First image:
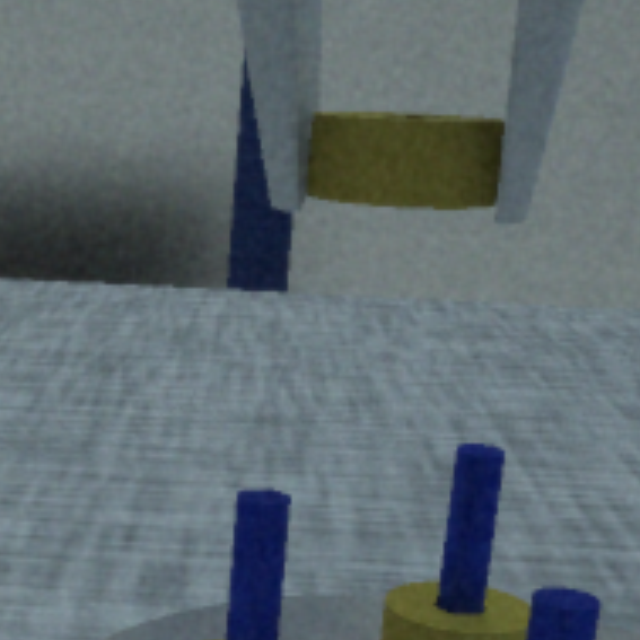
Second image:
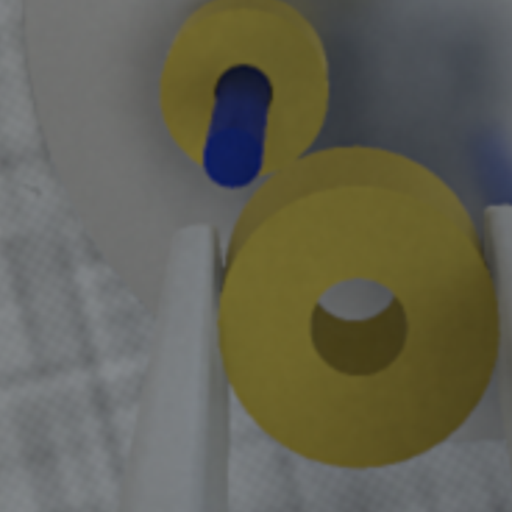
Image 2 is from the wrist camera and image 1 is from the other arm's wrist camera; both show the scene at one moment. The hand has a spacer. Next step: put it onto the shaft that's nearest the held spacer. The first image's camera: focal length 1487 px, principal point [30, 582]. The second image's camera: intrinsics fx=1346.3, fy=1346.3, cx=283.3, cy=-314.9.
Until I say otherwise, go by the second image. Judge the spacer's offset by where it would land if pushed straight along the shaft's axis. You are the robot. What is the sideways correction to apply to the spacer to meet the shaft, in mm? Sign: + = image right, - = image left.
-13.8 mm
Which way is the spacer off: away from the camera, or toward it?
toward
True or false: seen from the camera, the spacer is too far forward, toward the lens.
True
